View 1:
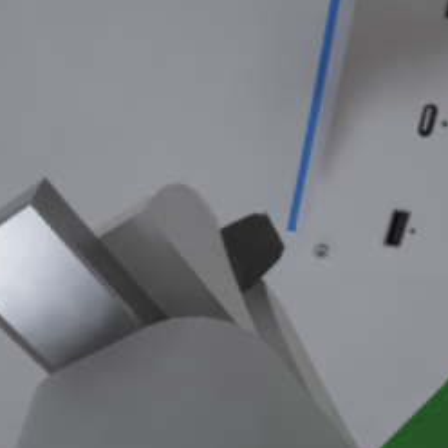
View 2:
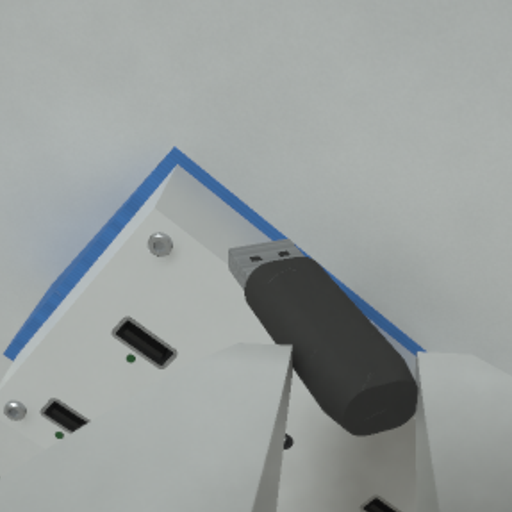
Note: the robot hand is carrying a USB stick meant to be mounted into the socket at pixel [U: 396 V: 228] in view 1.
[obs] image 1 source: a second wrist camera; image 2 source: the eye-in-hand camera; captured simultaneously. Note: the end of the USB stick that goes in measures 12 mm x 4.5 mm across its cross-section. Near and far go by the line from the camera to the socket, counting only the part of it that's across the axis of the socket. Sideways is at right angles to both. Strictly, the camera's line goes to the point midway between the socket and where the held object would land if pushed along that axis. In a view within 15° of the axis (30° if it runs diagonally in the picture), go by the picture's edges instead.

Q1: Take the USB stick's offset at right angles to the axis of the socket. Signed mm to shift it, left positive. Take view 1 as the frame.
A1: -36.9 mm
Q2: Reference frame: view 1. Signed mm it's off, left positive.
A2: 36.9 mm
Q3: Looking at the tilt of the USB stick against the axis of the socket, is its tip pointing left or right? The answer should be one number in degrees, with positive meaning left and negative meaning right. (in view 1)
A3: -7
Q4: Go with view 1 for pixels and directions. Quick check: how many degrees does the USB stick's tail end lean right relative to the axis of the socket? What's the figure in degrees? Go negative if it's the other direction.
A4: -7
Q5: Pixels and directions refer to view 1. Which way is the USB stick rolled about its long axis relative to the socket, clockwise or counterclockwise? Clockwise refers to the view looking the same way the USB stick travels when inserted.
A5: counterclockwise
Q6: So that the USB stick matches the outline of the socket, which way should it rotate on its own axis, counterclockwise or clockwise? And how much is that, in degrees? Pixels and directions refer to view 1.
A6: 40° clockwise
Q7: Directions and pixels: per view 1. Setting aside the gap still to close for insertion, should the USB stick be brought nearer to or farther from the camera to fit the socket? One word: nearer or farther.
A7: farther
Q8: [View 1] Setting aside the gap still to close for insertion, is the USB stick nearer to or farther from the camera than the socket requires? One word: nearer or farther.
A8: nearer
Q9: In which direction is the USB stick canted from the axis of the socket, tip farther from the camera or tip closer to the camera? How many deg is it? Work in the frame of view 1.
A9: 26° farther
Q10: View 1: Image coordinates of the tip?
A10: (269, 233)
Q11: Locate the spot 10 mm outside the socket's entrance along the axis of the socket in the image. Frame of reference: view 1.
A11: (403, 246)
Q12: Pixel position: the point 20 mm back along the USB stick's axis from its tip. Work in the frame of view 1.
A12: (253, 245)
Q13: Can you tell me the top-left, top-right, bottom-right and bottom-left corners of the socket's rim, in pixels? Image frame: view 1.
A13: (394, 210), (409, 212), (398, 246), (384, 244)
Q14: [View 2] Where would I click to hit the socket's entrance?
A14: (144, 343)
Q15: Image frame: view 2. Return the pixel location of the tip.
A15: (259, 253)
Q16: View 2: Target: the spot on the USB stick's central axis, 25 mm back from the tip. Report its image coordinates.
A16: (311, 320)
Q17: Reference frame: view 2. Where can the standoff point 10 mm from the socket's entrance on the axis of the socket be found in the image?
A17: (133, 369)
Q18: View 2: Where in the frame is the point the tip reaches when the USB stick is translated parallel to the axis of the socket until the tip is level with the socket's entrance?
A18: (267, 220)
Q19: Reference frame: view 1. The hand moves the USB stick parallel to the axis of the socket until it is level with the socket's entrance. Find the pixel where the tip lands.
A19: (268, 208)
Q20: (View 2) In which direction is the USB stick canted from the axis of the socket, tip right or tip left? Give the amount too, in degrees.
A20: 25° left
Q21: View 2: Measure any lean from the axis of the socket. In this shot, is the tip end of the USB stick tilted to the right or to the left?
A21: It's tilted to the left.
